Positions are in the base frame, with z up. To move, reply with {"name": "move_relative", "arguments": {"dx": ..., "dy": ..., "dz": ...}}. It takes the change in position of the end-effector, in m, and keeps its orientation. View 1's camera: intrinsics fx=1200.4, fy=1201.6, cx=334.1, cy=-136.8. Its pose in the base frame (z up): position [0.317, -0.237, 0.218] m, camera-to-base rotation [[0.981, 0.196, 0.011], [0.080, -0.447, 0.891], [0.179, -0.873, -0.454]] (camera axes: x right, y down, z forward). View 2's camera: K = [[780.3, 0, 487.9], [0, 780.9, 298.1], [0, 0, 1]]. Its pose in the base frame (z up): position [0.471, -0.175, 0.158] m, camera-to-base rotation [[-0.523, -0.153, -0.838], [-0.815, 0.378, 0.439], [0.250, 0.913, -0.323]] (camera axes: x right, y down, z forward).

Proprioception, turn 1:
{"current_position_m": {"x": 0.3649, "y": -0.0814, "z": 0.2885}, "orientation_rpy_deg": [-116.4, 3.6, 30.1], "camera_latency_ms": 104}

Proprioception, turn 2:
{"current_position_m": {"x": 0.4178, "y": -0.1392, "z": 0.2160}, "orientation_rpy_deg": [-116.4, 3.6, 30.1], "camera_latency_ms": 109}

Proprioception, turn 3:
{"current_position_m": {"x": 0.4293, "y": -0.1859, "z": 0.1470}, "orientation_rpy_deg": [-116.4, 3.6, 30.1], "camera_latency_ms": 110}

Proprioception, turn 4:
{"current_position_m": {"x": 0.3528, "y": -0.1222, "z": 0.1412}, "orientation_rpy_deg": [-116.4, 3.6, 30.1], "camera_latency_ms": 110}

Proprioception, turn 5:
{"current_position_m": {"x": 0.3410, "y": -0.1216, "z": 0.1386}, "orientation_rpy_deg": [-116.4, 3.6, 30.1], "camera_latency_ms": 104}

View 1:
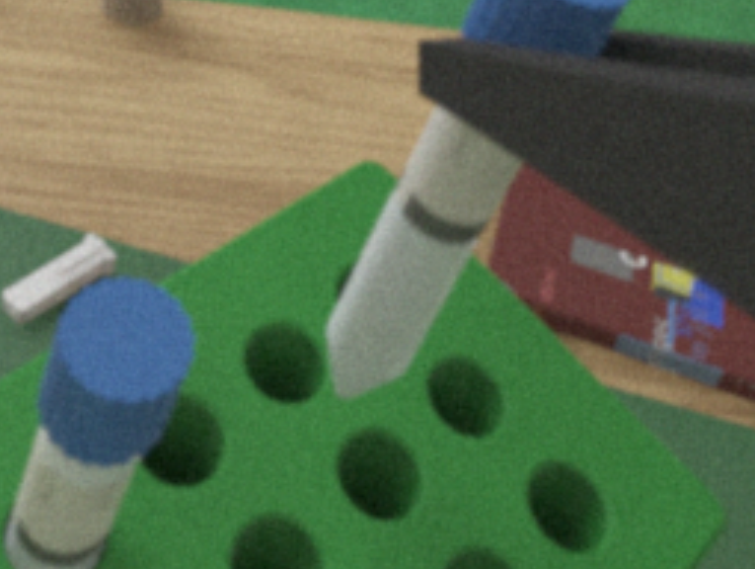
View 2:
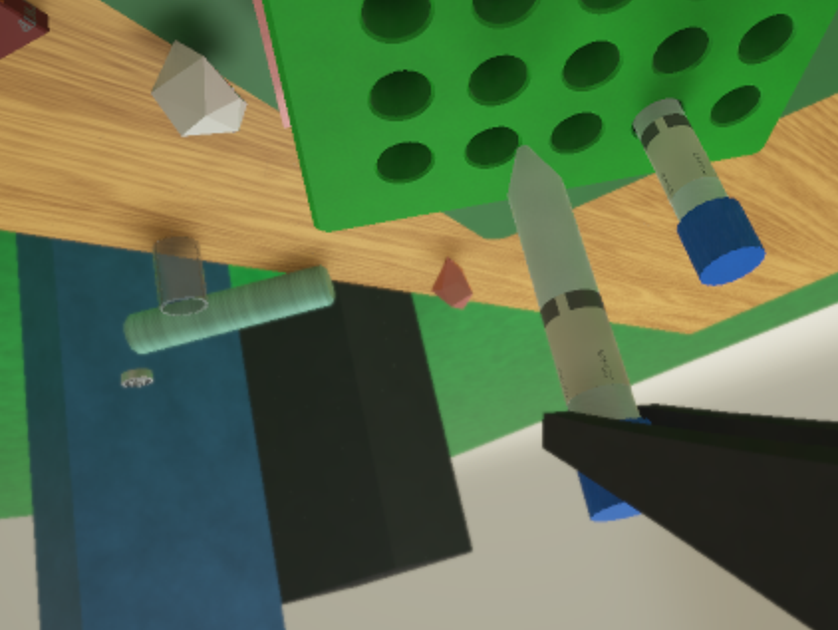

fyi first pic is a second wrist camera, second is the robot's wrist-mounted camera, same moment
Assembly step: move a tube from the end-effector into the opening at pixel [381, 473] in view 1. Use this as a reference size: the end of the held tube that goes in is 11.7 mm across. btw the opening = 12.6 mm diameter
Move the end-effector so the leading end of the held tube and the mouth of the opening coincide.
{"name": "move_relative", "arguments": {"dx": 0.0078, "dy": -0.0026, "dz": -0.0123}}

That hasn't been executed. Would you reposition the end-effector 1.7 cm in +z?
{"name": "move_relative", "arguments": {"dx": 0.0000, "dy": 0.0000, "dz": 0.0170}}

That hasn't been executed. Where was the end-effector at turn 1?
{"x": 0.3649, "y": -0.0814, "z": 0.2885}

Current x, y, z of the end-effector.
{"x": 0.3410, "y": -0.1216, "z": 0.1386}
